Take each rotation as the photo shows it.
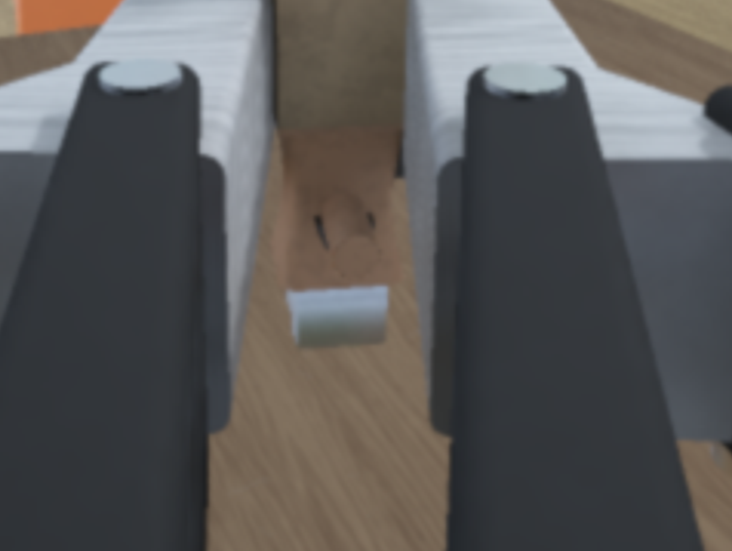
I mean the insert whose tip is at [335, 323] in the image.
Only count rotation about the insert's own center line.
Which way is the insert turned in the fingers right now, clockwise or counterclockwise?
Counterclockwise
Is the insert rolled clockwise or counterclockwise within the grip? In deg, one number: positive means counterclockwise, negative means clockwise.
9
